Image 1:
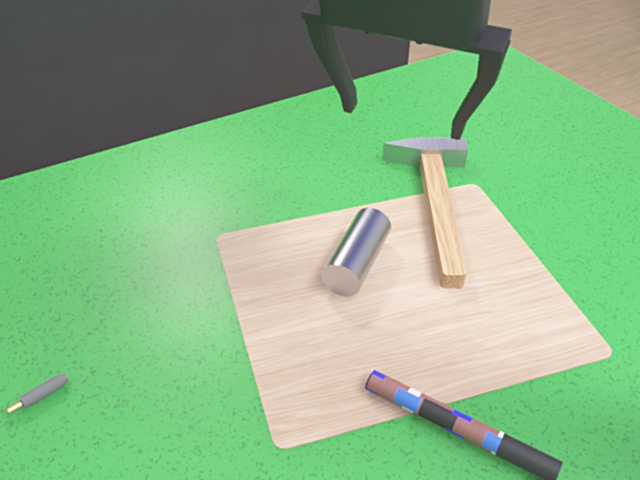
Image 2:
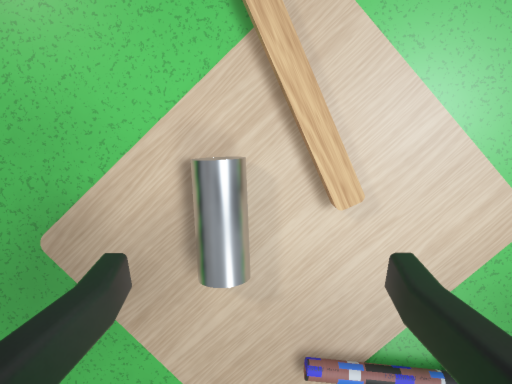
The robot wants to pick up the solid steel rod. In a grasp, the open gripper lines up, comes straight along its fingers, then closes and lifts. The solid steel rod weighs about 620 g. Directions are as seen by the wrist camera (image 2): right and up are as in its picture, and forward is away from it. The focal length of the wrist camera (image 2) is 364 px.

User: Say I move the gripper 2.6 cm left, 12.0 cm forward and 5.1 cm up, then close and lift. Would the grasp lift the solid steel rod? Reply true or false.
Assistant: false

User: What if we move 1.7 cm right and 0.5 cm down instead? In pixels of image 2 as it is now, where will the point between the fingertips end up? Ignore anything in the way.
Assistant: (315, 290)

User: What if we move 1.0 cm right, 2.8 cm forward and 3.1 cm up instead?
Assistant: (284, 173)
